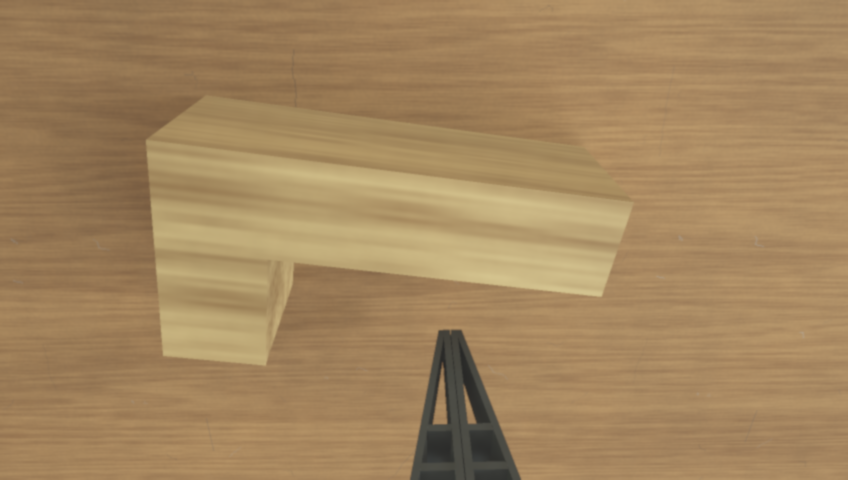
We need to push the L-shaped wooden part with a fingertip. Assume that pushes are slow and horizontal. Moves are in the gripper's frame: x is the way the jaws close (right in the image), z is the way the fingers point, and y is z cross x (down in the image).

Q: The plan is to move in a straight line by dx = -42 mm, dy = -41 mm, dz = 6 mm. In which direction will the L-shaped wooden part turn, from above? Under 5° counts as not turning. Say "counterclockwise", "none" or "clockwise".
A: clockwise
